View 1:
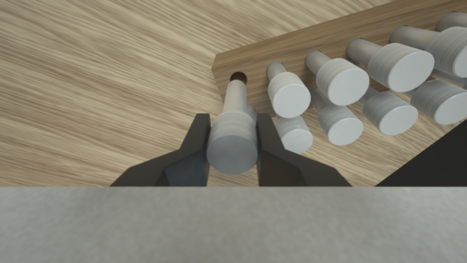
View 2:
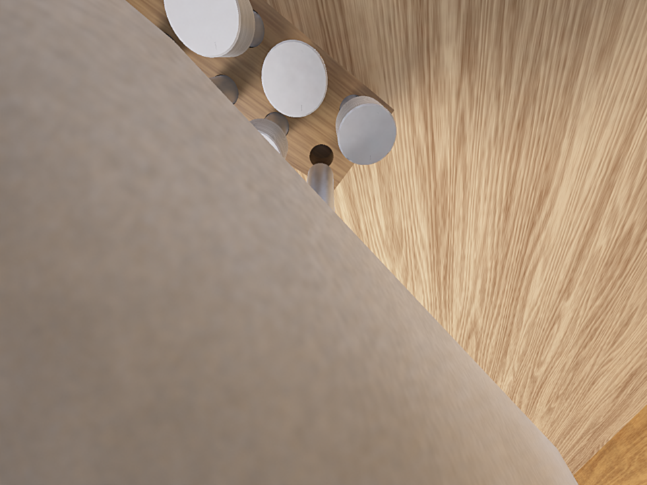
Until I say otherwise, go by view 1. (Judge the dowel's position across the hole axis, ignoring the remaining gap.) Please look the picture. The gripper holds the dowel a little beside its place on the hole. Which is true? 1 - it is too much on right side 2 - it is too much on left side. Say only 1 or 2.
2

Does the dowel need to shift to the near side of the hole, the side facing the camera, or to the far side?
far

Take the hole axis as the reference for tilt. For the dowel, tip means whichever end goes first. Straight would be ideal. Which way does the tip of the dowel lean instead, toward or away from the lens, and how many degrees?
Away from the lens, 2°

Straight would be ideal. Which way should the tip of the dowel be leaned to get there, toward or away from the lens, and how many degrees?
Toward the lens, 2°

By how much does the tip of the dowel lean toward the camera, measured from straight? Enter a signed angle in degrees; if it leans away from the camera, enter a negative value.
-2°
